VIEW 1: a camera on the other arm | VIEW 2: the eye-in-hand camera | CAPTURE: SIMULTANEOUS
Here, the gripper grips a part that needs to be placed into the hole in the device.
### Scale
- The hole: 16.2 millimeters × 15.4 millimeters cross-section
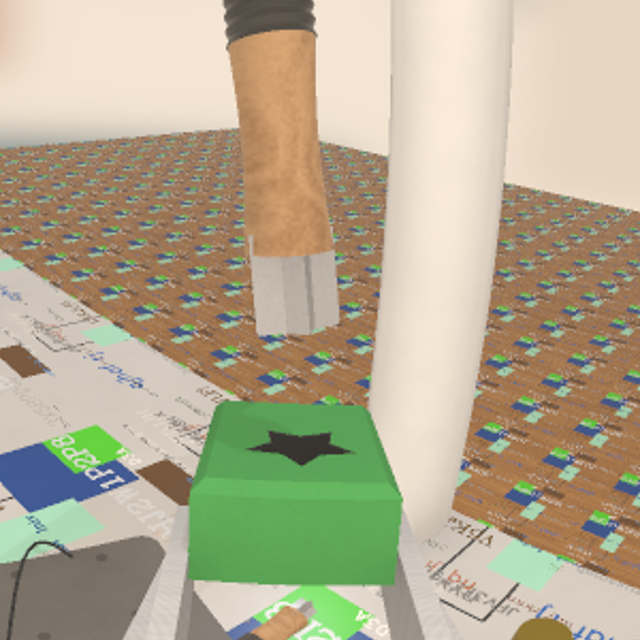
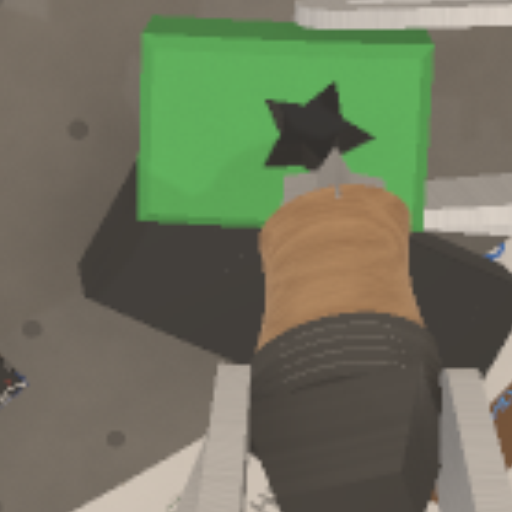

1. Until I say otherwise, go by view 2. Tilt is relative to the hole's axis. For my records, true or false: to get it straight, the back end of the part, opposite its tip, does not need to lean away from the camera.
True

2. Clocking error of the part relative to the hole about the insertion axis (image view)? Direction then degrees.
CCW 18 deg

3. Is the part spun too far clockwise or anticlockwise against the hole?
anticlockwise

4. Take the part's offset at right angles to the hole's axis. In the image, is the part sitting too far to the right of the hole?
Yes

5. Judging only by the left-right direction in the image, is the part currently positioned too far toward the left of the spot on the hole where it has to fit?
No

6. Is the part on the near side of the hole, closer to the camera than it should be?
No
